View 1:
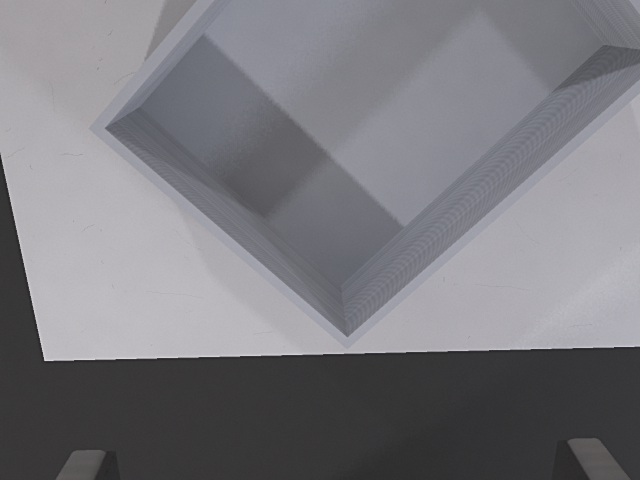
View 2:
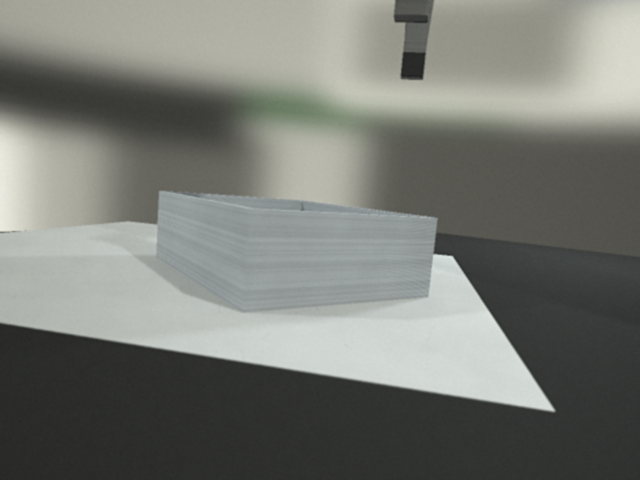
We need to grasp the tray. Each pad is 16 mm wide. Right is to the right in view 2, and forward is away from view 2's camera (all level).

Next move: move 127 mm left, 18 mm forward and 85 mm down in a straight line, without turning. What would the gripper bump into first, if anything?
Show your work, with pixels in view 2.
Path of the gripper's tip: (411, 54) to (200, 178)
Height above the table: 148 mm to 63 mm
Nothing is in the way.
Answer: Nothing
